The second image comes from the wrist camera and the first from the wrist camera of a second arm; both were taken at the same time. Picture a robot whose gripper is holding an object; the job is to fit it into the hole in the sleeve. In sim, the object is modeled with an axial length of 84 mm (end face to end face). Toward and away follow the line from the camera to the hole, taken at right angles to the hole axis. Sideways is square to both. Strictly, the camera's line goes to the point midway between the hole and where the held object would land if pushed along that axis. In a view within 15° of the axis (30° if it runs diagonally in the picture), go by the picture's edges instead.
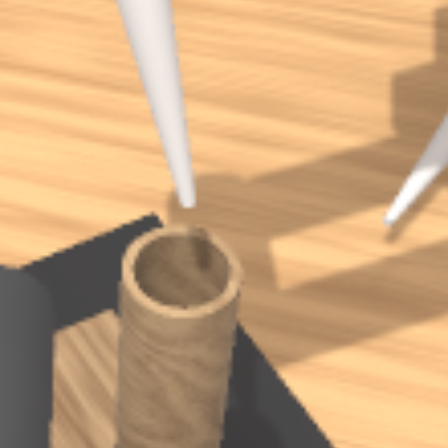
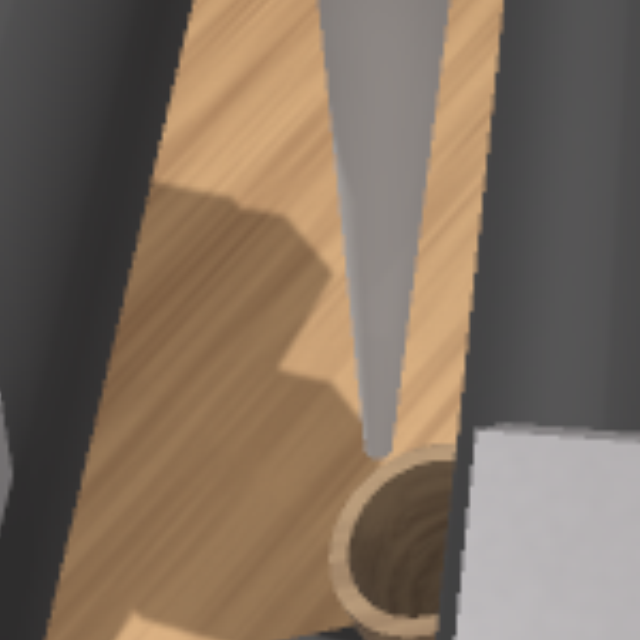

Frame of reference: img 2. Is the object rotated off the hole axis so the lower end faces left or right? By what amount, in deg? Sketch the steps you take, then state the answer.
Lower end at [378, 448]
30 mm back along its center line: [382, 98]
If it were straight, that would be at [206, 150]
The difference has a component of 178.4 px right
At about 18.29 px/mm, that's 178.4 / 18.29 = 9.8 mm
Its rear end leans asin(9.8 / 30) = 19° that way, so its lower end points left
=> Left, 19°

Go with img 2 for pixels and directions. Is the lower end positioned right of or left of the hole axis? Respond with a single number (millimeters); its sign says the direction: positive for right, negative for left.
0.1
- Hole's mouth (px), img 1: [181, 270]
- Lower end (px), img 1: [188, 203]
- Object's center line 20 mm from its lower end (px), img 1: [153, 42]
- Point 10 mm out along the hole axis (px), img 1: [186, 212]
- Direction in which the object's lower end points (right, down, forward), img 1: [0.25, 0.82, 0.52]
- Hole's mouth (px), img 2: [428, 537]
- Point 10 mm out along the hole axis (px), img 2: [379, 452]
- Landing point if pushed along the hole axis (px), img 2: [432, 541]
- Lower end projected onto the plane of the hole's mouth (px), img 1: [183, 267]

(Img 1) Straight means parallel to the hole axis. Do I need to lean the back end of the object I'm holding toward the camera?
Yes.

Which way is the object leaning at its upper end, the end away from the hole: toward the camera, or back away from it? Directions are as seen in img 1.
Back away from it
